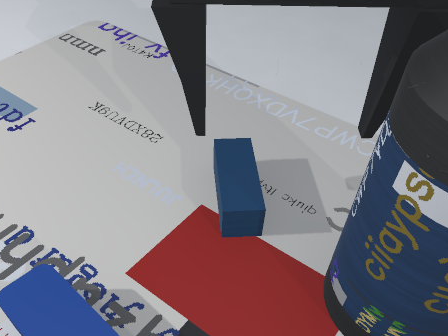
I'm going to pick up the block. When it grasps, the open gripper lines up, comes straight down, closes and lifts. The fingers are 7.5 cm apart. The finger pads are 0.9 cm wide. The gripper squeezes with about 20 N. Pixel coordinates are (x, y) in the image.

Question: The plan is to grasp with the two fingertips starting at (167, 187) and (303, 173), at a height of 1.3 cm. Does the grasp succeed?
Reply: Yes.
